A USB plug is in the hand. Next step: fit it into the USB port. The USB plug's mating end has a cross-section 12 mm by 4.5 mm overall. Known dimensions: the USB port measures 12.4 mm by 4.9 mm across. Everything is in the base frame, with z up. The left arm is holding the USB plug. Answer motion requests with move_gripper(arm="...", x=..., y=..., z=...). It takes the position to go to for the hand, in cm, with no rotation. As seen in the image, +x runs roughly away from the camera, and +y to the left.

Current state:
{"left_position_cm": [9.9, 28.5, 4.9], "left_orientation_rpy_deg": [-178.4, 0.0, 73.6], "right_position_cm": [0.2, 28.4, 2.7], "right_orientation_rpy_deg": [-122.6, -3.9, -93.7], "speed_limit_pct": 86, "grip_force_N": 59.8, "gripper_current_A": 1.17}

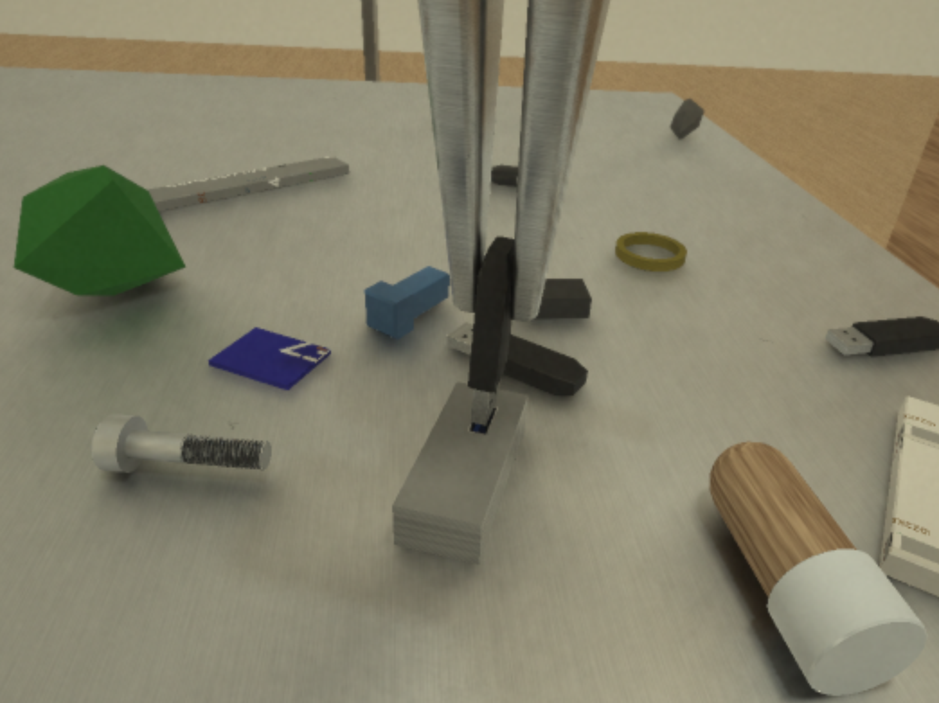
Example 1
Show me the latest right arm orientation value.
[-122.6, -3.9, -93.7]
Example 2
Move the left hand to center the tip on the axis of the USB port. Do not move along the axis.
move_gripper(arm="left", x=9.9, y=28.5, z=4.9)
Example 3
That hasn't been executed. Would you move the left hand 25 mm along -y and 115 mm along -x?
move_gripper(arm="left", x=-1.6, y=26.0, z=4.9)
